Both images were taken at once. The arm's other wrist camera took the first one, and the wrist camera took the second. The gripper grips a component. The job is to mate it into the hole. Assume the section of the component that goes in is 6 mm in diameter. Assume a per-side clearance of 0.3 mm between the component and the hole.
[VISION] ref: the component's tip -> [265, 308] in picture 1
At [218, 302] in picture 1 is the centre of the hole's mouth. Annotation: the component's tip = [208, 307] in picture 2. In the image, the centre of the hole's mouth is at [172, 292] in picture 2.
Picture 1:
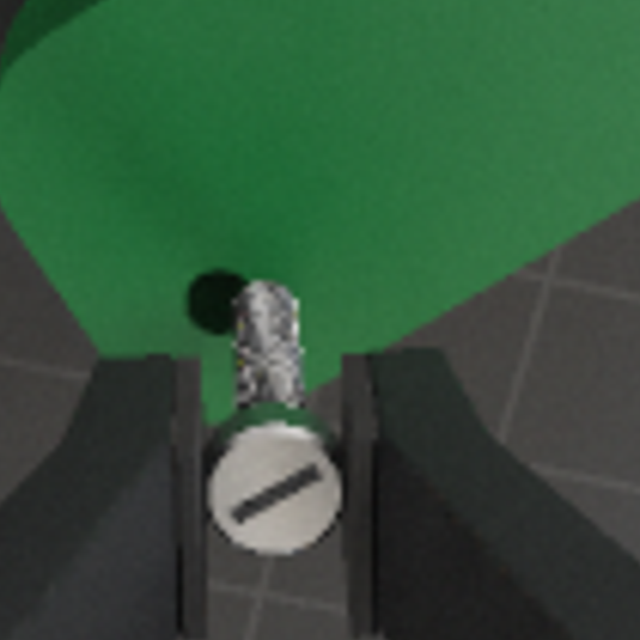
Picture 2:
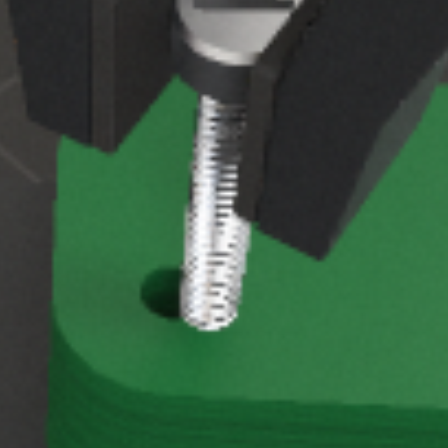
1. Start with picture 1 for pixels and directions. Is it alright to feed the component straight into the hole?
Not yet. Move the component 4 mm to the left and 1 mm nearer to the camera. Then push it straight in.
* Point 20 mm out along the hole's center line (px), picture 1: [226, 378]
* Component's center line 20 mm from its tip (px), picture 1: [269, 392]
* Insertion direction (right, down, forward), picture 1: [-0.05, -0.40, 0.92]
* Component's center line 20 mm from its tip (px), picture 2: [224, 175]
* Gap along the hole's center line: 1 mm
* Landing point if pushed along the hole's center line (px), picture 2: [207, 314]
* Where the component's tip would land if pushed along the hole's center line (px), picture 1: [264, 304]

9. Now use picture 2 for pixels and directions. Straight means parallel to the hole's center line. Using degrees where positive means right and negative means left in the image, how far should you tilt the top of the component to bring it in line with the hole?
2°
